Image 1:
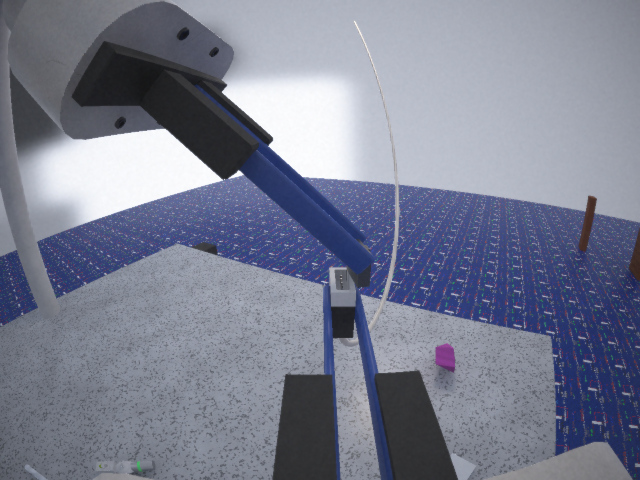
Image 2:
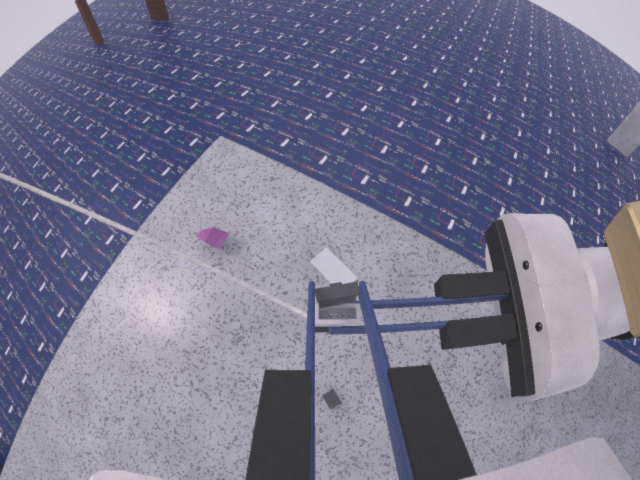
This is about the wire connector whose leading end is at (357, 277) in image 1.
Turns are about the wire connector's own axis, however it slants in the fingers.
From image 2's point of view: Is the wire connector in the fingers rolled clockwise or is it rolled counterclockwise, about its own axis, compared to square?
counterclockwise
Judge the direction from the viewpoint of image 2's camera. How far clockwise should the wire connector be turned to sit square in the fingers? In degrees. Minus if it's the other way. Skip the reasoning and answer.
10
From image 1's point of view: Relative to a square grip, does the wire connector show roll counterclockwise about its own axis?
yes
